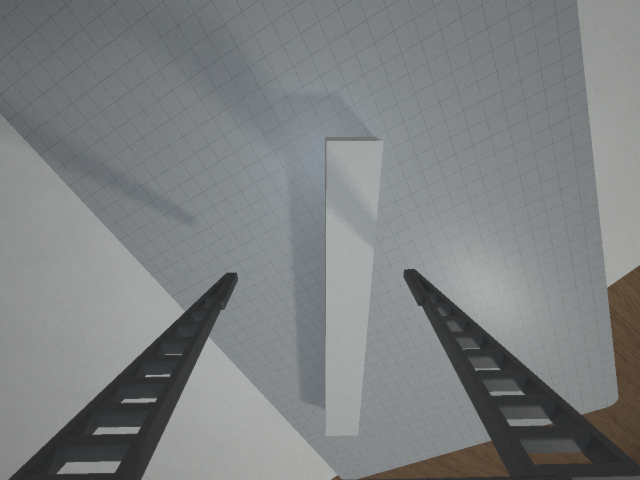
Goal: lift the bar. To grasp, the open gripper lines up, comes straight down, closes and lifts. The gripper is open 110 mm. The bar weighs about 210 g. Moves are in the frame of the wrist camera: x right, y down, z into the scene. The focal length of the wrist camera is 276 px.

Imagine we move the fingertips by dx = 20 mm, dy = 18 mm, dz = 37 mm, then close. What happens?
It's held firmly, and lifts cleanly.
